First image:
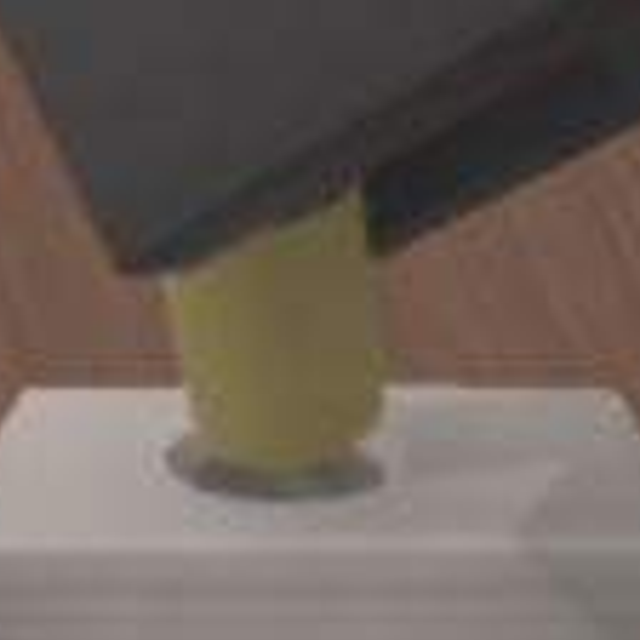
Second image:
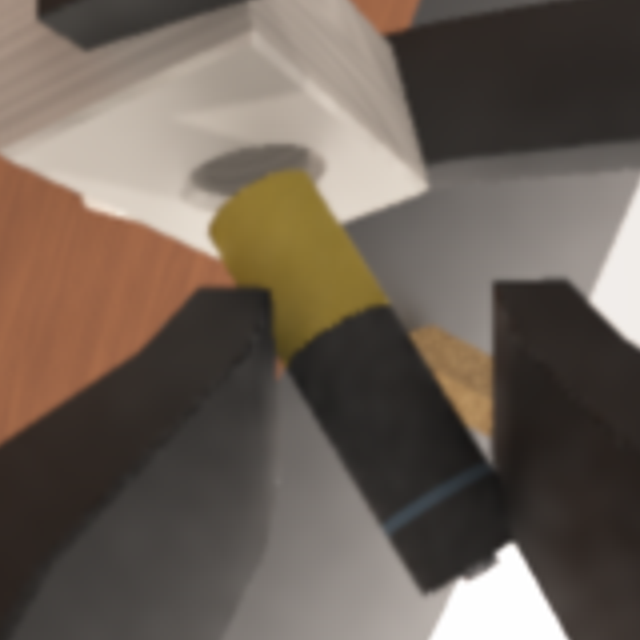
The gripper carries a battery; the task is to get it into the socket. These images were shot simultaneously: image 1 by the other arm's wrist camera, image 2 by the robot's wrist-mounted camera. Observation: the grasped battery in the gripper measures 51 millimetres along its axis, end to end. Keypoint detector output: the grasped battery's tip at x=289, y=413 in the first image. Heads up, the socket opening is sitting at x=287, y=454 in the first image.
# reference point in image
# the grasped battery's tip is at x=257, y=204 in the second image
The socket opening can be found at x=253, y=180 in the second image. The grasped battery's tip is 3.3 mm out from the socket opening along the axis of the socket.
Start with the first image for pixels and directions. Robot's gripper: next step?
Swing the battery's tail end 7° right and 16° farther from the camera, pivoting on its leading end. Then slide it straight in.
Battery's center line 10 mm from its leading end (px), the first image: x=270, y=299
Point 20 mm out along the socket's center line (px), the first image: x=285, y=192
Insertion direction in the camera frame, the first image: [0.00, 0.90, 0.43]
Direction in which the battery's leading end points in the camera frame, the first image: [0.12, 0.74, 0.66]
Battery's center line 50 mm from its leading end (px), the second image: x=479, y=566
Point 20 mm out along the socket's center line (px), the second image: x=285, y=334
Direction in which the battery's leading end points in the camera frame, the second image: [-0.52, -0.82, 0.24]
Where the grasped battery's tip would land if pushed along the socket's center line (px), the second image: x=252, y=179
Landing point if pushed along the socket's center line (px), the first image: x=289, y=454
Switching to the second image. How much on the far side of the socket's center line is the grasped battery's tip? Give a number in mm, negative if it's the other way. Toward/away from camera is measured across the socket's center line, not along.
-0.2
